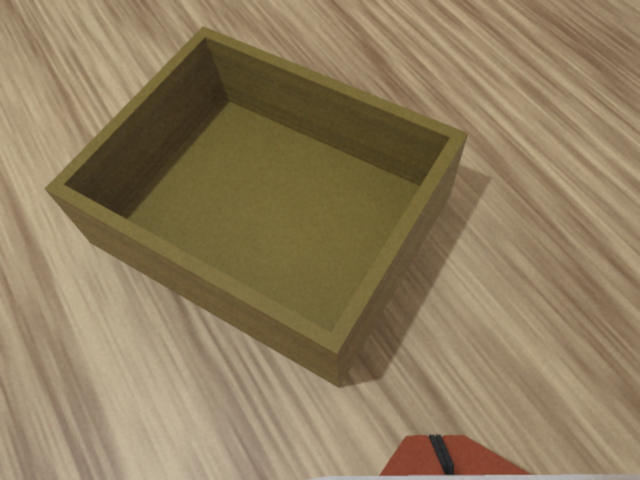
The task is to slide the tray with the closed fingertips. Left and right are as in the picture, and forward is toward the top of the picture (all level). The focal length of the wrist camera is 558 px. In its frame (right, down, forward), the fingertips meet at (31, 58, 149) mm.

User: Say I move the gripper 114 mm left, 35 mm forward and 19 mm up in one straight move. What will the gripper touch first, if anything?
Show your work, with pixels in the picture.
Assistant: Path of the gripper's tip: (435, 457) to (14, 314)
Height above the table: 7 mm to 25 mm
Nothing is in the way.
Answer: Nothing
